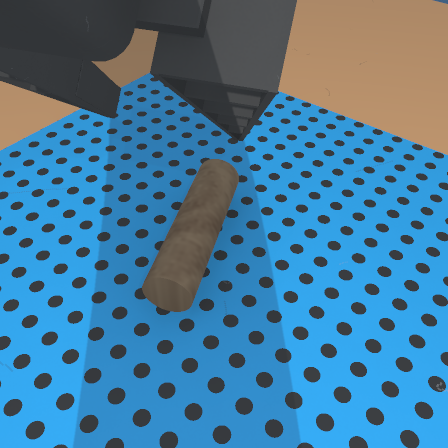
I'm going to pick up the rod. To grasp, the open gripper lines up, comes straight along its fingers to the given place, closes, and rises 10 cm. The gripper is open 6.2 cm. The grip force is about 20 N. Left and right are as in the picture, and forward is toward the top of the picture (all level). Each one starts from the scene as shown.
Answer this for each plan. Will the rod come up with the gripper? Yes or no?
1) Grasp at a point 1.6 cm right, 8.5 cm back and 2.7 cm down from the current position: Yes
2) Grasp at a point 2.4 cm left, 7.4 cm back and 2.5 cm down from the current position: No
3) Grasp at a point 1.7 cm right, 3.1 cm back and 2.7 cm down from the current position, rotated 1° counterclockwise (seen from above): Yes
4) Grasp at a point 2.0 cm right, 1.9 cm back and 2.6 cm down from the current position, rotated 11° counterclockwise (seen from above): Yes
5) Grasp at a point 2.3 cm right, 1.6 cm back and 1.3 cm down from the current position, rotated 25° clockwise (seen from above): No
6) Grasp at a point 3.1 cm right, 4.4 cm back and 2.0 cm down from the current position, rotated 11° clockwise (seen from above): Yes
